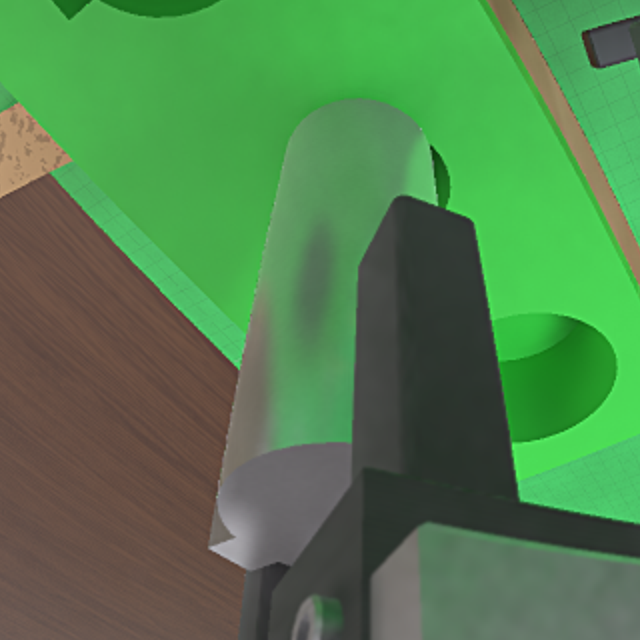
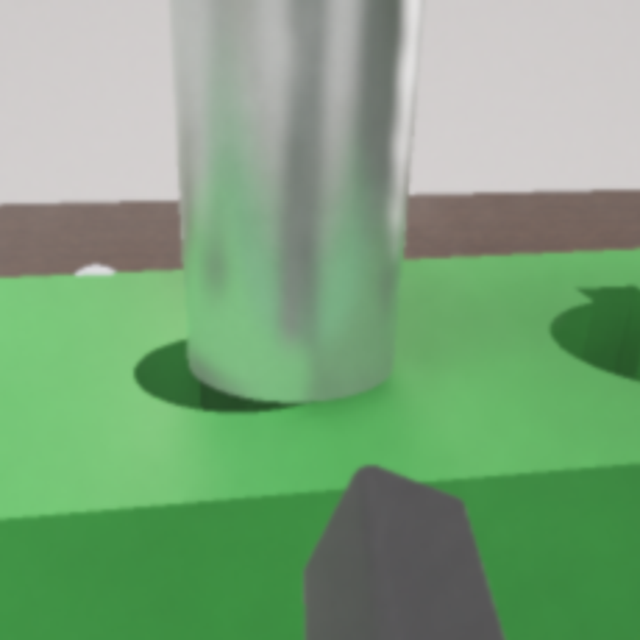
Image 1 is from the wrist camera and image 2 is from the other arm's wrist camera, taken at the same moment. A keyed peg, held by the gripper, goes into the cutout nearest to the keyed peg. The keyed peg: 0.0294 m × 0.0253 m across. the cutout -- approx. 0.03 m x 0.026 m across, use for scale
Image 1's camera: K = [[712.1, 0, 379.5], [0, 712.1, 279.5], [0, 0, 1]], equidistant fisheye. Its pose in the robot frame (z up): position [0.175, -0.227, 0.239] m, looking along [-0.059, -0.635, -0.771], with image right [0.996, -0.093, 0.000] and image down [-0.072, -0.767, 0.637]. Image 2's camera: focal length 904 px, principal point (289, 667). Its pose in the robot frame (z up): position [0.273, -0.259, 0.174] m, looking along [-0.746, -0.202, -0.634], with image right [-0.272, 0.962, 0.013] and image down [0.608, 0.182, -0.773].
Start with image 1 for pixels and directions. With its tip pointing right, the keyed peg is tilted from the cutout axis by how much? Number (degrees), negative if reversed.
0

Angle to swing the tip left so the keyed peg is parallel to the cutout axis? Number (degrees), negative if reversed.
0

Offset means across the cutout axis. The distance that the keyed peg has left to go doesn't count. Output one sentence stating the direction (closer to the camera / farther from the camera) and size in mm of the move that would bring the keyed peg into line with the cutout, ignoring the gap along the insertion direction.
Move it 5.6 mm farther from the camera.

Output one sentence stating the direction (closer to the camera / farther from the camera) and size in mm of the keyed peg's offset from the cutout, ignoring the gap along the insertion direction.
The keyed peg is 5.6 mm closer to the camera.

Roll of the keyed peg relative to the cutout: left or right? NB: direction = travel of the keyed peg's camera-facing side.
left

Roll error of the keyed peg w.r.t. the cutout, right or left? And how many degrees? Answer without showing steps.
left, 5 degrees
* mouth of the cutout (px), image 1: (377, 190)
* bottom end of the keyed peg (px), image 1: (358, 165)
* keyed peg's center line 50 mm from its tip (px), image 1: (348, 383)
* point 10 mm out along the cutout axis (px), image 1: (377, 222)
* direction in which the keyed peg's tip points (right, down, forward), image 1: [0.00, -0.64, 0.77]
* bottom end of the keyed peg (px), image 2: (291, 360)
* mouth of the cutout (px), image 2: (238, 369)
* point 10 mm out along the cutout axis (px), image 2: (236, 285)
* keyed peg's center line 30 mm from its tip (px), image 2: (295, 72)
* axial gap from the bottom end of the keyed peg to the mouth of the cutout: 0.9 mm
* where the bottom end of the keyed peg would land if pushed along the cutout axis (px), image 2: (291, 367)
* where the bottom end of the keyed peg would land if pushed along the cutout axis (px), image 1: (358, 162)
